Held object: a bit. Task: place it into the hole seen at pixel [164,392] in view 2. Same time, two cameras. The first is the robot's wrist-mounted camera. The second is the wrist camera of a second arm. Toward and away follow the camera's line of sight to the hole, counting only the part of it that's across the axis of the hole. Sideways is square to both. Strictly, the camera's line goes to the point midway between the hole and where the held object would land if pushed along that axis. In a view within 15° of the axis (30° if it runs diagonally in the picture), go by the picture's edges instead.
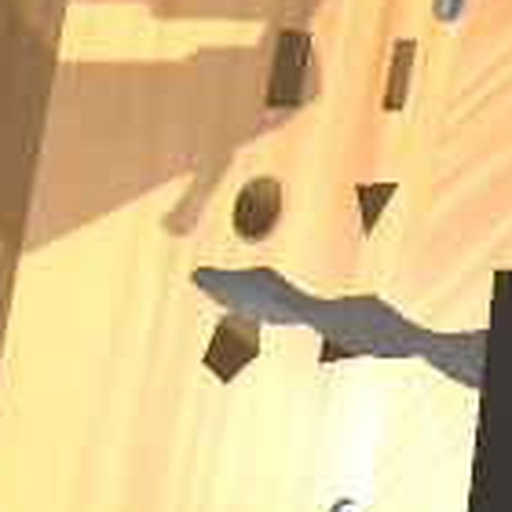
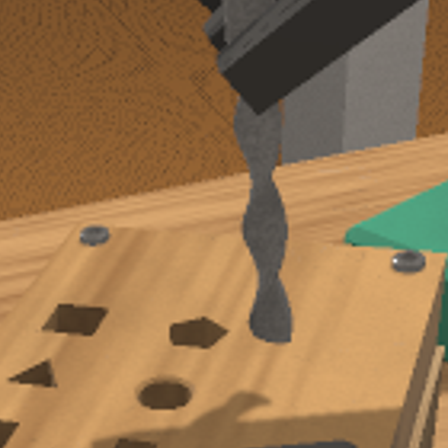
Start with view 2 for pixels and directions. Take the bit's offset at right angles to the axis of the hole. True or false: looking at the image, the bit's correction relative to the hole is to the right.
False

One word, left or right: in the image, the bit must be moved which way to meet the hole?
left

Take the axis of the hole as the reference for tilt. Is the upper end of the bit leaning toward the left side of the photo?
Yes

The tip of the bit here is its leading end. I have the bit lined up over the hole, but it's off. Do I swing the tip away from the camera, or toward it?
Toward the camera.

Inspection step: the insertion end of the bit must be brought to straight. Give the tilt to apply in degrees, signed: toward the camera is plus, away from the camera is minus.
5°
